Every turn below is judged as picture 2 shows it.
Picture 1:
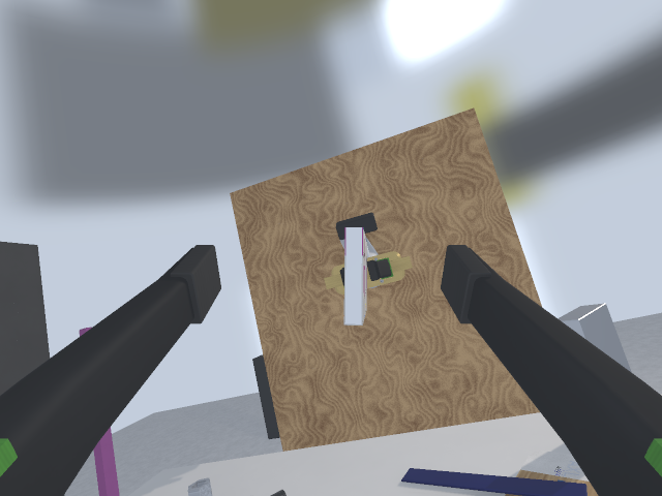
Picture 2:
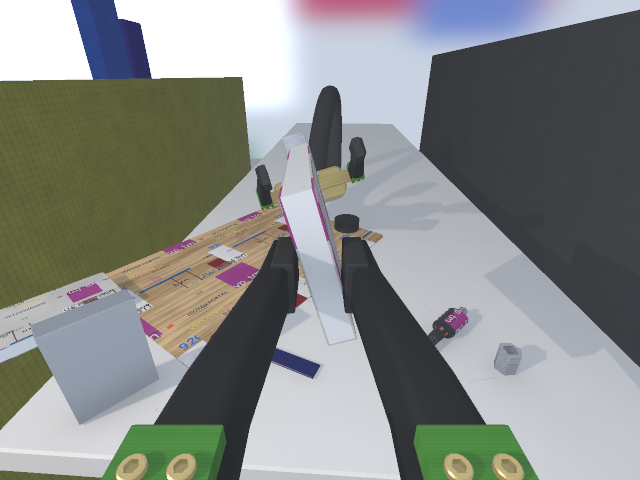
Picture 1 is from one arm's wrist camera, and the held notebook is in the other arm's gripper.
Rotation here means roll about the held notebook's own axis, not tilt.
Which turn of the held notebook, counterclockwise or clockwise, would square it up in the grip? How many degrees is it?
15° clockwise
